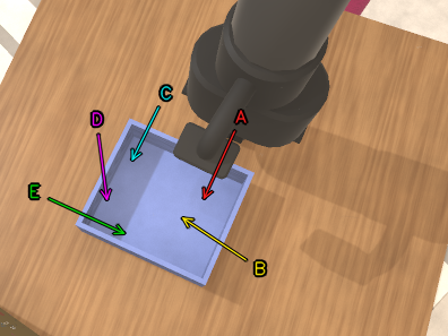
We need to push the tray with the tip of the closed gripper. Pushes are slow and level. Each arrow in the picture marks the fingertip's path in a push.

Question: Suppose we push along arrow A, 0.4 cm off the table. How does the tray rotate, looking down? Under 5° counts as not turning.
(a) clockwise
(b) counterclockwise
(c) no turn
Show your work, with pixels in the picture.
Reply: The push goes from (234, 131) to (204, 198).
In the picture, it goes mostly down.
The center of mass is at (165, 204).
The push's line passes right of the center of mass.
Pushing down, right of the center of mass, turns it clockwise.
Answer: a
